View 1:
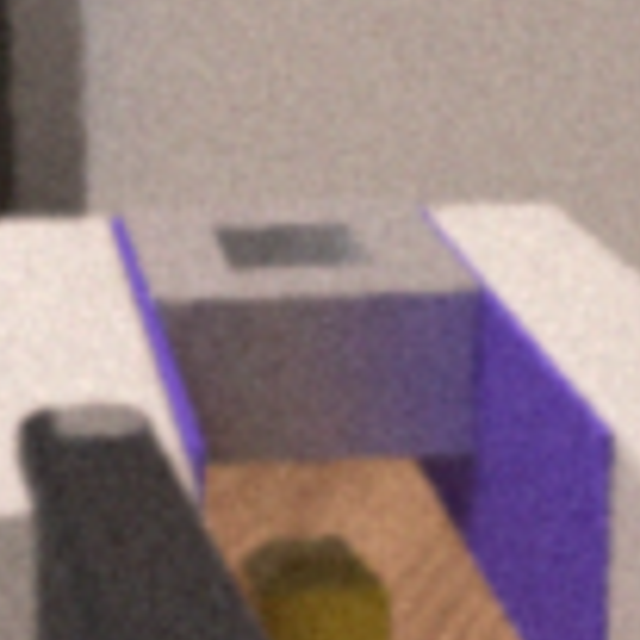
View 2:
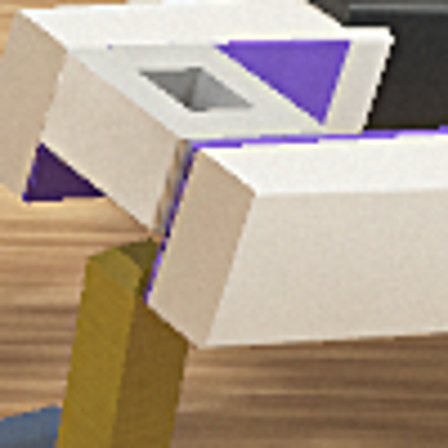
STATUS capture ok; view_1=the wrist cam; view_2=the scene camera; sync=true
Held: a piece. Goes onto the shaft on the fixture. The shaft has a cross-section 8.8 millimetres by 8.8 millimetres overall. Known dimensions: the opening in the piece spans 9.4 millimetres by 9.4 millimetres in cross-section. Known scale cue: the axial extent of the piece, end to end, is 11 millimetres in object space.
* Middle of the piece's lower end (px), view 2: (166, 181)
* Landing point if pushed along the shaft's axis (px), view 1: (293, 546)
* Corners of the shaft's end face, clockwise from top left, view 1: (269, 537), (341, 535), (354, 555), (280, 557)
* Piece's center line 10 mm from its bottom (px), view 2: (193, 98)
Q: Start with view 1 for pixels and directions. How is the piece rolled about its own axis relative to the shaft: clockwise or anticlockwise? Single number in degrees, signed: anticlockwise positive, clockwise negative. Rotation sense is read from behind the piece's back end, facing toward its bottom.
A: +1
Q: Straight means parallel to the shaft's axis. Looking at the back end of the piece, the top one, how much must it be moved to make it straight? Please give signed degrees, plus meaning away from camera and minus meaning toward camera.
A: +9°
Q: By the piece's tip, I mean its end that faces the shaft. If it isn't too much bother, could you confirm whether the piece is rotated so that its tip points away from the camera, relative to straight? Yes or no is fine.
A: Yes
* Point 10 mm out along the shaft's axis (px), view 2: (160, 174)
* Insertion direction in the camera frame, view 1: [0.03, 1.00, 0.02]
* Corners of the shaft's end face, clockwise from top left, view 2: (115, 246), (151, 237), (178, 260), (141, 269)
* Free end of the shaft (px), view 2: (146, 253)
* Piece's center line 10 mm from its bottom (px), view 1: (290, 261)
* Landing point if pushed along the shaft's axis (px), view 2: (152, 259)
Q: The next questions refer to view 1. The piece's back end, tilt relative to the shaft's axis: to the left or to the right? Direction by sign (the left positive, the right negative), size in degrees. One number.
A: -2
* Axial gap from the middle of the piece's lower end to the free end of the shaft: 10 mm
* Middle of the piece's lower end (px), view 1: (289, 402)
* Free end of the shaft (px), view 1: (311, 546)
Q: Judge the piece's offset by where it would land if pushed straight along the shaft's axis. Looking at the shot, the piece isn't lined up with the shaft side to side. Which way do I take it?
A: Right
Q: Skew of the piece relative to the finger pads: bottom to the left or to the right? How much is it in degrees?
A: 0 degrees
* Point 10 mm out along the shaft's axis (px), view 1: (307, 399)
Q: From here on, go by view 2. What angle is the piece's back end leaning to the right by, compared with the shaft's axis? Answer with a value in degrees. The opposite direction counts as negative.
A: +7
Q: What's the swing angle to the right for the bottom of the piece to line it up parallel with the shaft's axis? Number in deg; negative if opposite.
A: +7
